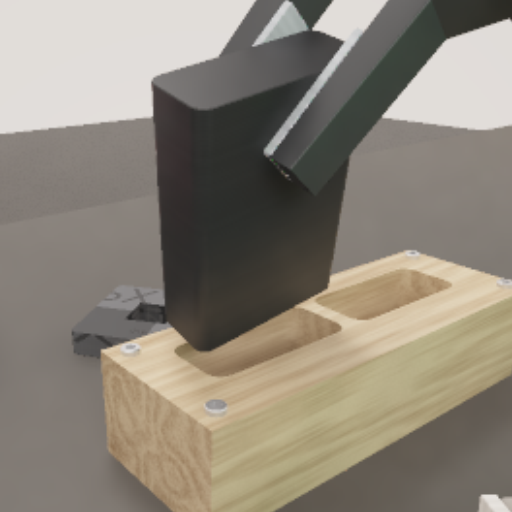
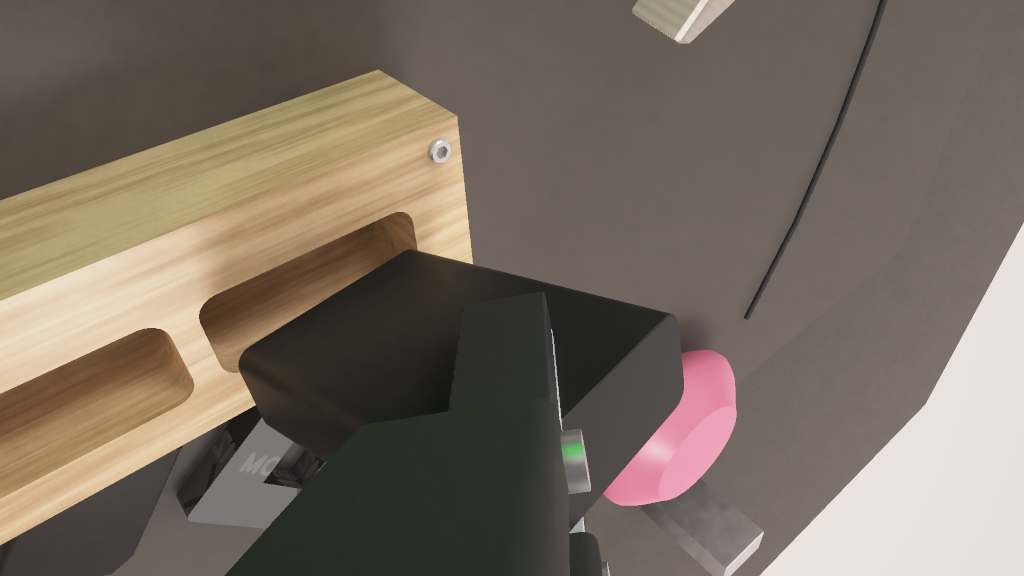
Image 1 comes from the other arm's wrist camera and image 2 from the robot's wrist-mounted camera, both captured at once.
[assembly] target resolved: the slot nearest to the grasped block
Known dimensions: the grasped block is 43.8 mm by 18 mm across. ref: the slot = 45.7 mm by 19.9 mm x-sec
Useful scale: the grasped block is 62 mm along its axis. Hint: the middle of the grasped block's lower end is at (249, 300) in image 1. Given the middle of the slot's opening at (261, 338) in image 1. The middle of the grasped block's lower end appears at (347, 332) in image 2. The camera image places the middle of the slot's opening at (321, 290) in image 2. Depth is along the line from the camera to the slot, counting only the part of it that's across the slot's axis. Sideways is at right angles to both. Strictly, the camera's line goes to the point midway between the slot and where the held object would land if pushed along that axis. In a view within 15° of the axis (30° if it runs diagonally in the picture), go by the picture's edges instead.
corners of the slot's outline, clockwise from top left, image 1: (167, 349), (295, 304), (349, 328), (217, 380)
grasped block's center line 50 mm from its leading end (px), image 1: (259, 121)
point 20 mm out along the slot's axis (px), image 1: (264, 266)
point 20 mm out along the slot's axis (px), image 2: (371, 344)
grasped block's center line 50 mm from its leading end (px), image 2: (540, 411)
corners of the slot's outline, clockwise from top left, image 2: (191, 305), (410, 205), (422, 278), (227, 380)
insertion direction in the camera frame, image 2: [-0.63, -0.49, 0.60]
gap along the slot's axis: 8.9 mm
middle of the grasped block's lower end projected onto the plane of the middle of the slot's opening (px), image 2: (326, 309)
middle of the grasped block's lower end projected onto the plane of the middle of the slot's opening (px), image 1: (248, 331)
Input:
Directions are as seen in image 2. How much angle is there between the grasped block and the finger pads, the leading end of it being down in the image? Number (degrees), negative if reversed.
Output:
0
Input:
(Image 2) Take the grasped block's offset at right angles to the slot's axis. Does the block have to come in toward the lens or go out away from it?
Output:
in
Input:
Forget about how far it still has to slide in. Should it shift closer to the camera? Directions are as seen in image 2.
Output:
Yes
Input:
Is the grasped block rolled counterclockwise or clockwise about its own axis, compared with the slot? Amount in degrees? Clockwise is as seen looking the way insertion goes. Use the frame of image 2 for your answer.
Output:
clockwise, 2°
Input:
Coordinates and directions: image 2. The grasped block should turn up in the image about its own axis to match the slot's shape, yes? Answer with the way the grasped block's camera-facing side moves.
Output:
no
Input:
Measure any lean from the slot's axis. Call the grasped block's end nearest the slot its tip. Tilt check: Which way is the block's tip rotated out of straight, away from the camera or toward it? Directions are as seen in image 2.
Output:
The tip is rotated 10° away from the camera.
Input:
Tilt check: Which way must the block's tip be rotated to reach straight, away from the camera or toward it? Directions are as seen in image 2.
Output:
The tip must be rotated 10° toward the camera.
